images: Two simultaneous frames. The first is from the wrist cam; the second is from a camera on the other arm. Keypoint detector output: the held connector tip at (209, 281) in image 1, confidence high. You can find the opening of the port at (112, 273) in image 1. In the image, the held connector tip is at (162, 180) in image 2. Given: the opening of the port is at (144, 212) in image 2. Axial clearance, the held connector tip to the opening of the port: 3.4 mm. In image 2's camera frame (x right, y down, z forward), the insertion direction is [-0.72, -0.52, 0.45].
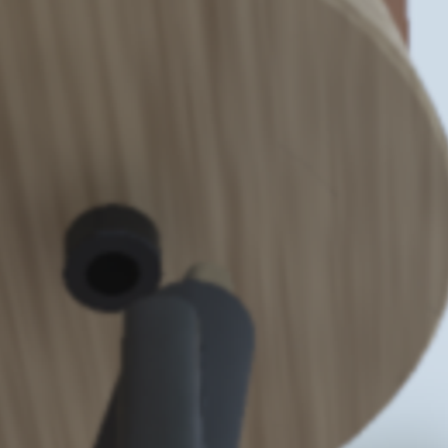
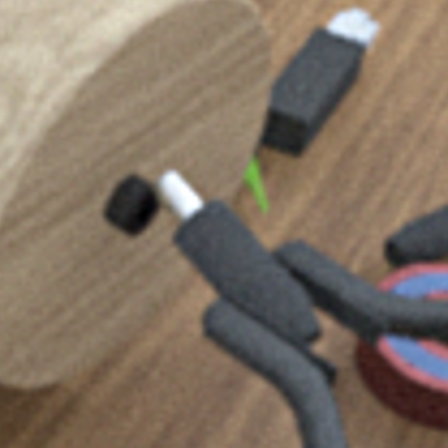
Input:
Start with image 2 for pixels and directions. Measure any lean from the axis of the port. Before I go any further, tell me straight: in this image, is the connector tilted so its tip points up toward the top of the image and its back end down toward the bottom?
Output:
Yes
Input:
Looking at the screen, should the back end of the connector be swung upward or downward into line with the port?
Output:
upward
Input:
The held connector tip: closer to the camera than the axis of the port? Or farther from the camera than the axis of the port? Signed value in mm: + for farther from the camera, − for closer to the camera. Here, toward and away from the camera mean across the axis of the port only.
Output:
-7.9
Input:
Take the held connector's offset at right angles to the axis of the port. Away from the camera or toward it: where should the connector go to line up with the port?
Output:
Away from it
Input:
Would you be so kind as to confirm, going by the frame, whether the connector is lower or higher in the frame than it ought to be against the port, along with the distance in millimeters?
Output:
Higher, 6.9 mm
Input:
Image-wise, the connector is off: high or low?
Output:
High
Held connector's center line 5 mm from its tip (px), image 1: (203, 303)
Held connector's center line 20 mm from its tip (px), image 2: (229, 257)
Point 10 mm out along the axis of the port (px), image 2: (185, 238)
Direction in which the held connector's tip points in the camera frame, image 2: [-0.55, -0.73, 0.40]
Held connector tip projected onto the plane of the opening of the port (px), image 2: (148, 171)
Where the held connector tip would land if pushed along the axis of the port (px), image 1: (206, 261)
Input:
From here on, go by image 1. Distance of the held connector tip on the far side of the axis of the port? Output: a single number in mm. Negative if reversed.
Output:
-0.7
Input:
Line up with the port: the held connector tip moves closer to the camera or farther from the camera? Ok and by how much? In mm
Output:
0.7 mm farther
